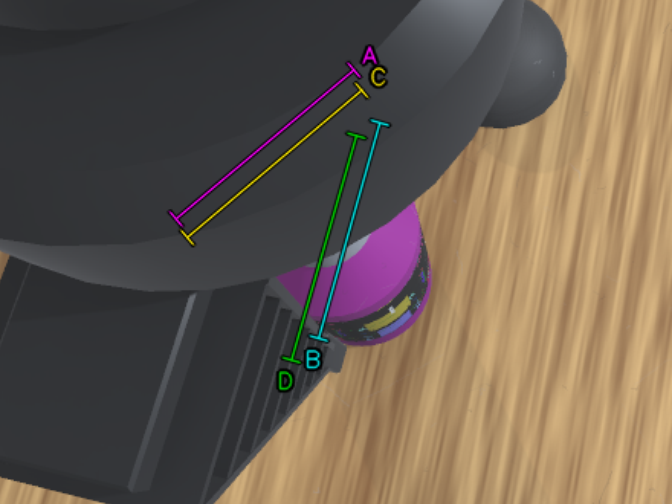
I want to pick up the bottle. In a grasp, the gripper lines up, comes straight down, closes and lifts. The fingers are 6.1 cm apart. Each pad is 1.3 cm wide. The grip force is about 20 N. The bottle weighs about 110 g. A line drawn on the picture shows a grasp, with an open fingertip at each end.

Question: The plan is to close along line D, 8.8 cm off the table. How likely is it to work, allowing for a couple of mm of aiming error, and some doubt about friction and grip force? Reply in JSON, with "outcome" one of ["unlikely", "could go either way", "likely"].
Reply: {"outcome": "likely"}
